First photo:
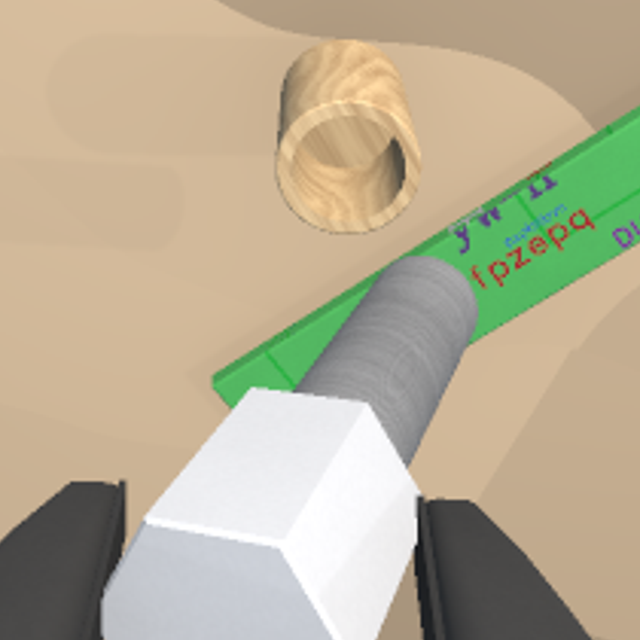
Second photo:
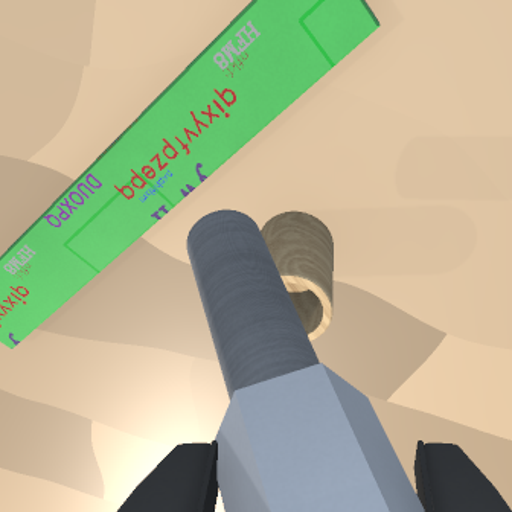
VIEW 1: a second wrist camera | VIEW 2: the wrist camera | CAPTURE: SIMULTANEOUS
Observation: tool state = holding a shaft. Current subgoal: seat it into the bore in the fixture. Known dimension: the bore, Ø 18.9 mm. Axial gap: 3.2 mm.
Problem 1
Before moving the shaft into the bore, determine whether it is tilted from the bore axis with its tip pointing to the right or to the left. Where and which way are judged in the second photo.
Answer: left
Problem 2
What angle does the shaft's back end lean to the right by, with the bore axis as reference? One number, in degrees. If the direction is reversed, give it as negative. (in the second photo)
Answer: 20
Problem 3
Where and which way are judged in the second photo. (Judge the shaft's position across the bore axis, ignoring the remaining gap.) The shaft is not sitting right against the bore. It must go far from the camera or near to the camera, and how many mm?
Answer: Far from the camera, by 18.9 mm.
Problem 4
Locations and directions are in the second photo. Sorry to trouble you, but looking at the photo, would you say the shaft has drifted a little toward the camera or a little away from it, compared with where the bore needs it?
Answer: toward
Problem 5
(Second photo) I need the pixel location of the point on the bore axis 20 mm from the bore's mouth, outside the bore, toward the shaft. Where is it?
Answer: (283, 359)
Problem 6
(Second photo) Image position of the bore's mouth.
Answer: (288, 311)
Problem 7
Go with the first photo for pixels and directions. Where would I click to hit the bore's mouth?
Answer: (348, 169)
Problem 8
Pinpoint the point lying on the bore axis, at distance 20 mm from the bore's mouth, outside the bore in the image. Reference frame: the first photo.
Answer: (352, 221)
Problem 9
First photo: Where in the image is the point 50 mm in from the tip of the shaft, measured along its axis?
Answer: (333, 456)
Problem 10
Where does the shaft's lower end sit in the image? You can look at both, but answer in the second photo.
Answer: (224, 243)
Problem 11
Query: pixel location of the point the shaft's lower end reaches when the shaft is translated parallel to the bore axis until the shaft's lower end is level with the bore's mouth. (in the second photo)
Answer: (226, 236)
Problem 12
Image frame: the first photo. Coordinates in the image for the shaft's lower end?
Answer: (424, 306)
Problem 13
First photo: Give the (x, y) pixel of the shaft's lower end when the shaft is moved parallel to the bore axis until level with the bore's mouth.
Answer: (422, 297)
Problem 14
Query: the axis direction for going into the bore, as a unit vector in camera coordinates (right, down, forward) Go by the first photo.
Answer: [0.01, -0.33, 0.95]
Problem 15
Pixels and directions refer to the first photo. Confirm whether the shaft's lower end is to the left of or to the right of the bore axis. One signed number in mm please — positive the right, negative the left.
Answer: 9.4
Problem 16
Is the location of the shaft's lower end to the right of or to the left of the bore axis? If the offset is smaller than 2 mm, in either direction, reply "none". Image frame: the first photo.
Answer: right
